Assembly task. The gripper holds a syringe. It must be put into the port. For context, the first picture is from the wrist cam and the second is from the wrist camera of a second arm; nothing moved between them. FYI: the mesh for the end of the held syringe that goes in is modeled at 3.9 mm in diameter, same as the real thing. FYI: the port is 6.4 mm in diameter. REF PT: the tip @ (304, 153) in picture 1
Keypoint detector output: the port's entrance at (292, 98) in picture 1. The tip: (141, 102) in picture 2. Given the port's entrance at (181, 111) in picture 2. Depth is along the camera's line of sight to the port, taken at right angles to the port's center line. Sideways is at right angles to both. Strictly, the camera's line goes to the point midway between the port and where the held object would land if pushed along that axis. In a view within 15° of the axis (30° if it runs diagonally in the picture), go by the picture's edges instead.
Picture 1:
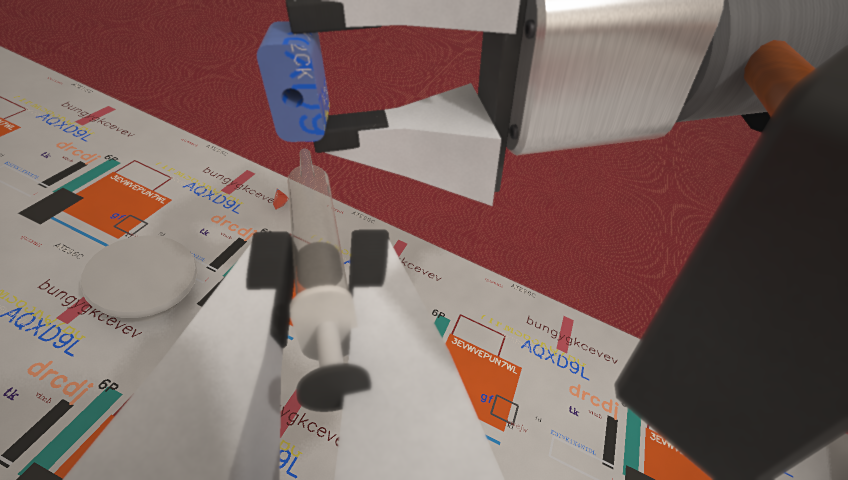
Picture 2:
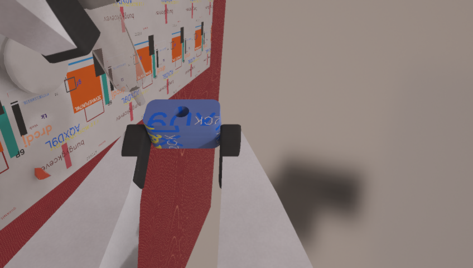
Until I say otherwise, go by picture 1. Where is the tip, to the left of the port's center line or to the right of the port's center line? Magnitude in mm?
7.8 mm right

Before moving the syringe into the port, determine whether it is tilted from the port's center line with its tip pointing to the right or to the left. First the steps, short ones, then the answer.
Tip at (304, 153)
50 mm back along its center line: (319, 266)
If it were straight, that would be at (274, 277)
The difference has a component of 39.2 px to the right
At about 4.33 px/mm, that's 39.2 / 4.33 = 9.1 mm
Its rear end leans asin(9.1 / 50) = 10° that way, so its tip points to the left
=> left

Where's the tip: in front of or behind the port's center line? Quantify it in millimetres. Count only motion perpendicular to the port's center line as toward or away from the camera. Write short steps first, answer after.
Picture 1: tip at (304, 153), port at (292, 98)
Picture 2: tip at (141, 102), port at (181, 111)
Let g be the gap along the axis, d the offset away from picture 1's camera, and s the offset to the right in picture 1
s ≈ 7.8 mm
In picture 1 it looks 14.3 mm out along the axis: 0.53 g + 0.85 d - 0.04 s = 14.3
In picture 2 it looks -14.4 mm across the axis (right is positive): -0.76 d - 0.64 s = -14.4
Solving: g = 7.7 mm, d = 12.4 mm
=> 12.4 mm behind

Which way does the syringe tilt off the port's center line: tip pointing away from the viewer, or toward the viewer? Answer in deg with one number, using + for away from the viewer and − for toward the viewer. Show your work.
Tip at (304, 153)
50 mm back along its center line: (319, 266)
If it were straight, that would be at (274, 277)
The difference has a component of 17.3 px toward the viewer
At about 2.72 px/mm, that's 17.3 / 2.72 = 6.4 mm
Its rear end leans asin(6.4 / 50) = 7° that way, so its tip points away from the viewer
=> 7
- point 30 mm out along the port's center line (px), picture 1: (273, 157)
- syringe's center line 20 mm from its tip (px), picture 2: (124, 68)
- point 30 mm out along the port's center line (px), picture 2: (167, 50)
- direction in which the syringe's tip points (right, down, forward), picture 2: [-0.05, 0.44, 0.90]
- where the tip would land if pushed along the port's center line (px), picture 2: (146, 115)
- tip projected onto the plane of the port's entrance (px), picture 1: (308, 138)
